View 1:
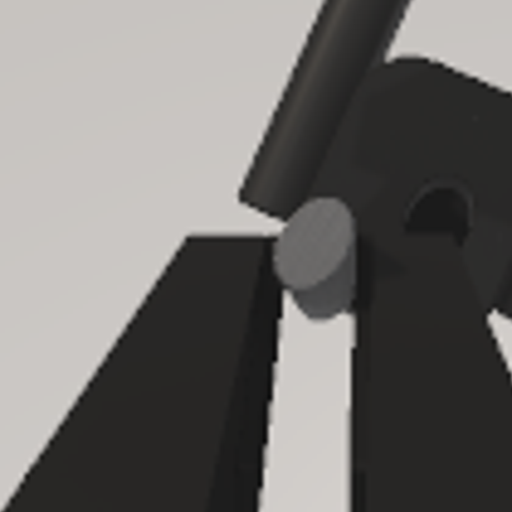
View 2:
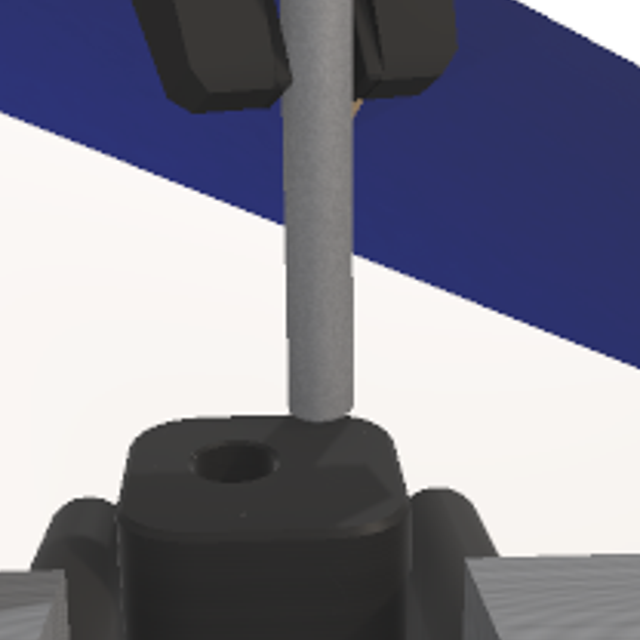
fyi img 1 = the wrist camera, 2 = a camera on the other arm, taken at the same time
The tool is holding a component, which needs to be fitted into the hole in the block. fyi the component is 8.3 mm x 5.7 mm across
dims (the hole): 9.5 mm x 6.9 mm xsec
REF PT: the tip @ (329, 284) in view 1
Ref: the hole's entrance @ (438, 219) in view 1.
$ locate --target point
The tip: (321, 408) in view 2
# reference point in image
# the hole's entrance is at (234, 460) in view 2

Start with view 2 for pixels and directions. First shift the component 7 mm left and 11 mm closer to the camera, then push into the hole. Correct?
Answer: No. Turn the component 8° counterclockwise, as seen from its rear end. Then make that move, and slide it straight in.
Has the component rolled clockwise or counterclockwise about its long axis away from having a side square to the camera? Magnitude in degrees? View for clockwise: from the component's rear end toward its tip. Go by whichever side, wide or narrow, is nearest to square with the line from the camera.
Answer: clockwise, 5°
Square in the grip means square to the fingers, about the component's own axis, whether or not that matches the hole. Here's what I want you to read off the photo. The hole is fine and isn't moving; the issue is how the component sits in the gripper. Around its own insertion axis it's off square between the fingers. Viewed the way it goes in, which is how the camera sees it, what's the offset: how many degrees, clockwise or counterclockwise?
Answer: 31 degrees clockwise
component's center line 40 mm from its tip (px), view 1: (316, 249)
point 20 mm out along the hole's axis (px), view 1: (443, 197)
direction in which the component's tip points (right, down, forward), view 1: [-0.02, 0.17, 0.99]
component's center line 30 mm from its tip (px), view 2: (316, 54)
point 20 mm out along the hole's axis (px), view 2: (225, 215)
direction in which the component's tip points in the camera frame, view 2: [0.02, 0.92, 0.39]
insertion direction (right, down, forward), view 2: [0.02, 0.92, 0.39]
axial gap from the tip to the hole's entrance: 1 mm
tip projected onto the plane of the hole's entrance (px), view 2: (321, 415)
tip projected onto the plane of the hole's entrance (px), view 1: (329, 285)
